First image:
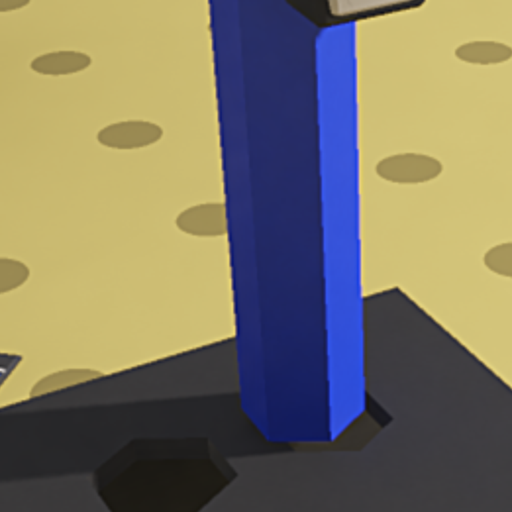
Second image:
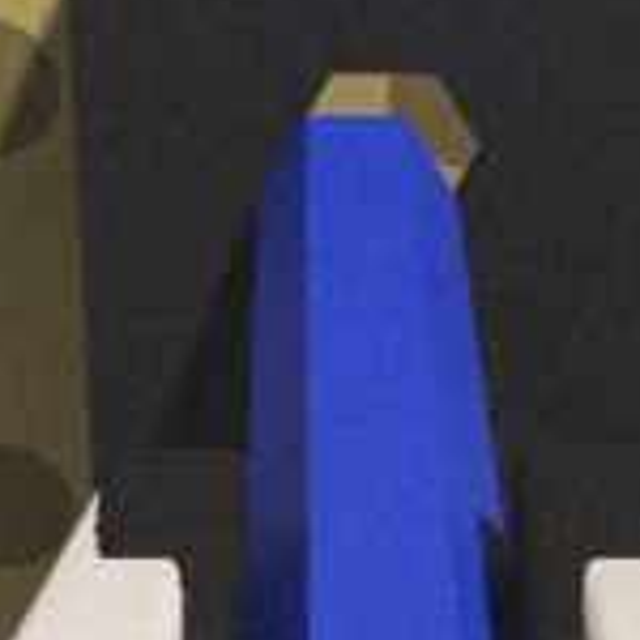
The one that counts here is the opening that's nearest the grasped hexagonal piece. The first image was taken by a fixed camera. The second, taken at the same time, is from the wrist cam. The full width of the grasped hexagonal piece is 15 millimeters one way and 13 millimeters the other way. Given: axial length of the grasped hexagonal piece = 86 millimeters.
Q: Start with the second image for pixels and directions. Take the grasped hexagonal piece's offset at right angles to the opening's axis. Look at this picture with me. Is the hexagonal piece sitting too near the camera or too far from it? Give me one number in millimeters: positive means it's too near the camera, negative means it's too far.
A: -2.8 mm
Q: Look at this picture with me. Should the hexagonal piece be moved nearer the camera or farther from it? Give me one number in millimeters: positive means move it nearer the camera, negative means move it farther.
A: +2.8 mm
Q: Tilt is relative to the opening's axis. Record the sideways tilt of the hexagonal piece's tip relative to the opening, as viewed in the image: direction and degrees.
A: Left, 3°
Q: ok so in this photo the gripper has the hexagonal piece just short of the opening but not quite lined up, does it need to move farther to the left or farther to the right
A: farther to the right
